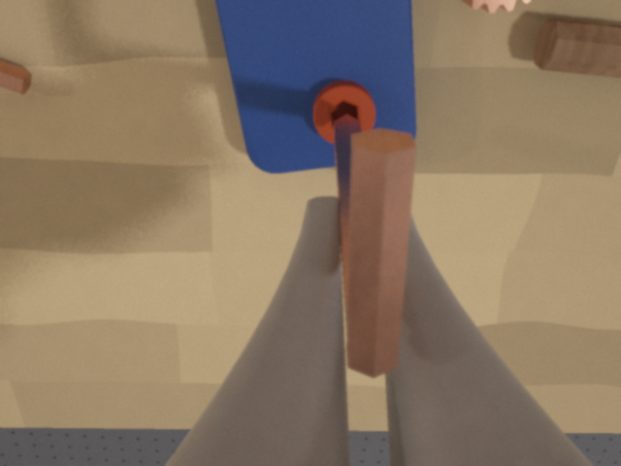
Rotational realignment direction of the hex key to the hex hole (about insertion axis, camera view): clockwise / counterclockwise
counterclockwise
